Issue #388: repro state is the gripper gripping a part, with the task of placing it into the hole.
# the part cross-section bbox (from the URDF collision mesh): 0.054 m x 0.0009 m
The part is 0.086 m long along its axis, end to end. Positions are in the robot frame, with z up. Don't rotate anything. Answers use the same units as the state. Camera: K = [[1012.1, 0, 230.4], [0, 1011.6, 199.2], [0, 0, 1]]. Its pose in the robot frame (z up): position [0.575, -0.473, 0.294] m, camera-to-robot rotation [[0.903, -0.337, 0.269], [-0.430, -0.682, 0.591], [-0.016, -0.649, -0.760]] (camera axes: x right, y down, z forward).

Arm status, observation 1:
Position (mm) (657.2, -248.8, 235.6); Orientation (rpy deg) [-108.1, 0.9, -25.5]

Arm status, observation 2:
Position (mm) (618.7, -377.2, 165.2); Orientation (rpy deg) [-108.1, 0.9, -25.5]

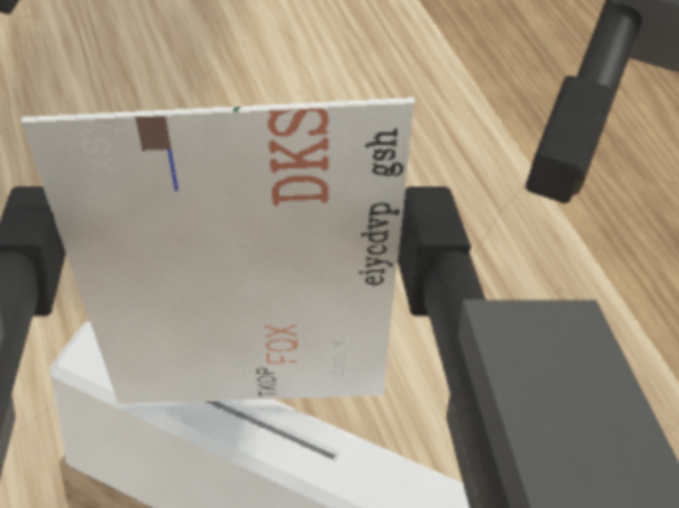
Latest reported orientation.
[-108.1, 0.9, -25.5]

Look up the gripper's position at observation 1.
(657.2, -248.8, 235.6)
